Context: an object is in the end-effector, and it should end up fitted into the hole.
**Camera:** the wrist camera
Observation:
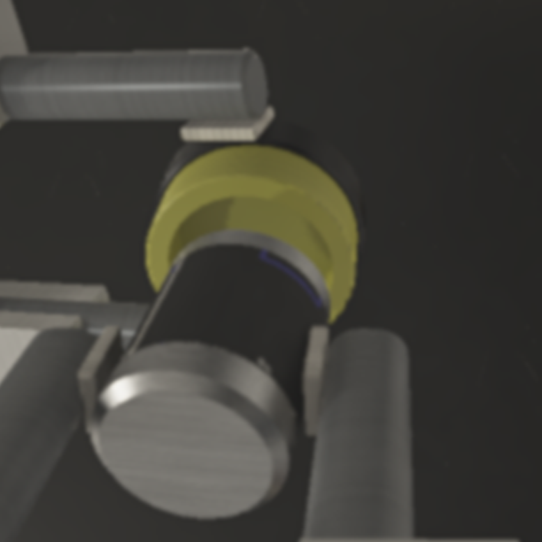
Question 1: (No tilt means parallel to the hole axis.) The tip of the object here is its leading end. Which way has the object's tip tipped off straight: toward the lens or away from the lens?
Toward the lens, by 2°.

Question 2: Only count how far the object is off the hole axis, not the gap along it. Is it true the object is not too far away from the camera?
Yes

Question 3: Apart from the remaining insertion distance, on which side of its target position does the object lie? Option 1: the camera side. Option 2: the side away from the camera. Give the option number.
1

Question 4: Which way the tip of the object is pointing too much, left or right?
It points too much to the right.
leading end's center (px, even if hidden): [252, 294]
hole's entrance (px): [250, 268]
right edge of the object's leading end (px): [320, 314]
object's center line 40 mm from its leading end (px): [190, 444]
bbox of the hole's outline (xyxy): [168, 196, 332, 332]
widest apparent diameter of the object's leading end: 143 px
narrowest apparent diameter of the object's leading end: 111 px
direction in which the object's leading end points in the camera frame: [0.13, -0.58, 0.80]
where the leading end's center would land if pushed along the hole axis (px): [261, 253]
